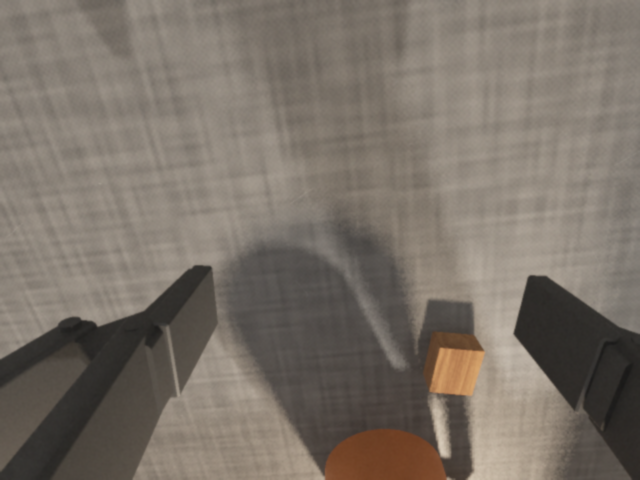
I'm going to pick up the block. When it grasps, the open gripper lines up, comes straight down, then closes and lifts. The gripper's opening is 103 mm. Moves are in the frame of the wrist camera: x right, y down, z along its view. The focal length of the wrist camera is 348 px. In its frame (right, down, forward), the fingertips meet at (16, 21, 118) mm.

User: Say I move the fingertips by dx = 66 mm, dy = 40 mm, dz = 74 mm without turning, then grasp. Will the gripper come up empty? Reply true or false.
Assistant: false
